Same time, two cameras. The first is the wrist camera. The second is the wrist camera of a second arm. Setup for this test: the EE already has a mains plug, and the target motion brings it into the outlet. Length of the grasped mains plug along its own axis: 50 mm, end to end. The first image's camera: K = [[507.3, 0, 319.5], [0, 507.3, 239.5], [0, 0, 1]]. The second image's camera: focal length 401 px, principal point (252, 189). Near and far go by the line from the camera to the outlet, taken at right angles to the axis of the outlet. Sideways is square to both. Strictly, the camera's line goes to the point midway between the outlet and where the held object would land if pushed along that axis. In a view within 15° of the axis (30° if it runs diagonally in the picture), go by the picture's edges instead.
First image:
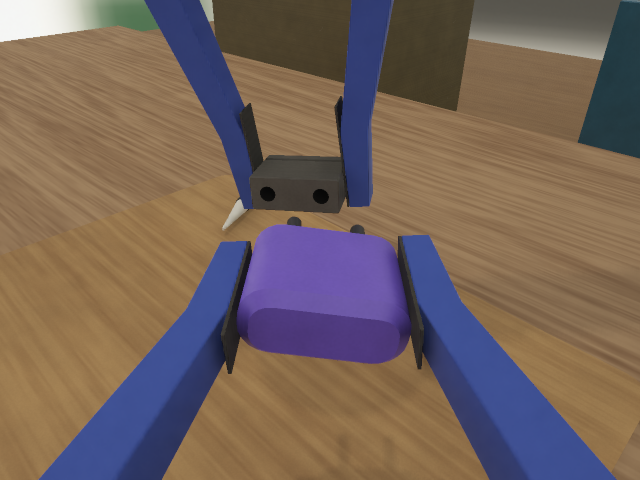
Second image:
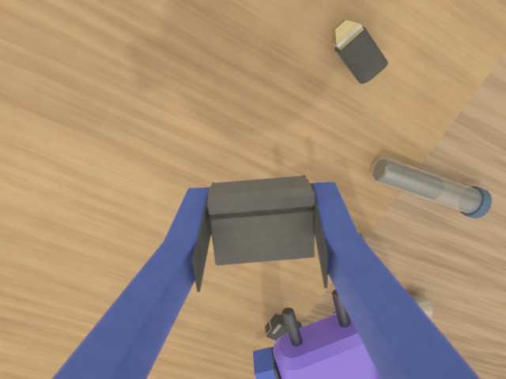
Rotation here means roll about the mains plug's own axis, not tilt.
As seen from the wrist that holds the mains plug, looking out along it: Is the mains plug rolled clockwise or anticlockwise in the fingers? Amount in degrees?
clockwise, 10°
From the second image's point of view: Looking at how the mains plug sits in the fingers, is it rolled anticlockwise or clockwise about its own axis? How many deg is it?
anticlockwise, 10°
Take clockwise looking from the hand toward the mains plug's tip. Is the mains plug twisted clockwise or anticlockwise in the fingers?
clockwise
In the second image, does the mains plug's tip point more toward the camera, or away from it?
toward
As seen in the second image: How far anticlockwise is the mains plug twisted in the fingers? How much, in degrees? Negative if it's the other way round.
10
